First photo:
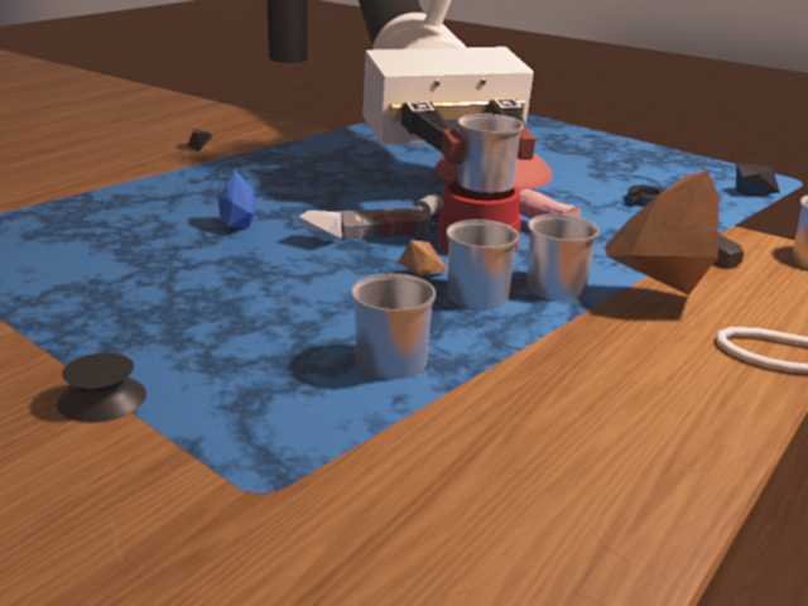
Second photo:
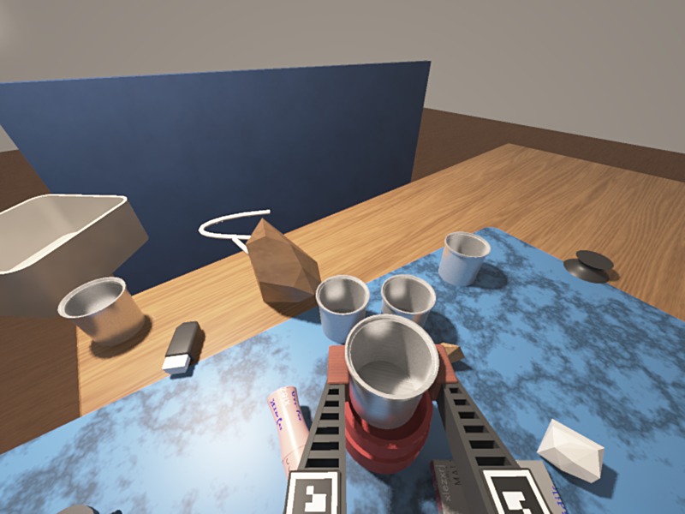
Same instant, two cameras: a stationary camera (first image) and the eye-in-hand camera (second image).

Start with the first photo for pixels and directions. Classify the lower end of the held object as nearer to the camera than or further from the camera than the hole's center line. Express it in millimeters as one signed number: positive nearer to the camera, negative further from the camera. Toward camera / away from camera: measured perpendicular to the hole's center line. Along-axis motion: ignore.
-1

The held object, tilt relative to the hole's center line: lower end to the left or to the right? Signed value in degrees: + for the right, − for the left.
0
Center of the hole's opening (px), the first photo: (481, 189)
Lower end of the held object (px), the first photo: (485, 182)
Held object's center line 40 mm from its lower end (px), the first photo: (490, 123)
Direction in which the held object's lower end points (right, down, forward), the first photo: [-0.04, 0.89, 0.45]
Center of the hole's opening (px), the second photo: (386, 394)
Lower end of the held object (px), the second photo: (382, 391)
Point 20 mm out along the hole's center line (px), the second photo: (390, 377)
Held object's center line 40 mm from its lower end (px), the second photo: (390, 351)
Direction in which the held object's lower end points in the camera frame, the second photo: [0.01, 0.78, 0.63]
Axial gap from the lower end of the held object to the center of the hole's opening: 5 mm
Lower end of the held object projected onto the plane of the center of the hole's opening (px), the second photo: (382, 394)
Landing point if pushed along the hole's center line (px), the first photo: (485, 189)
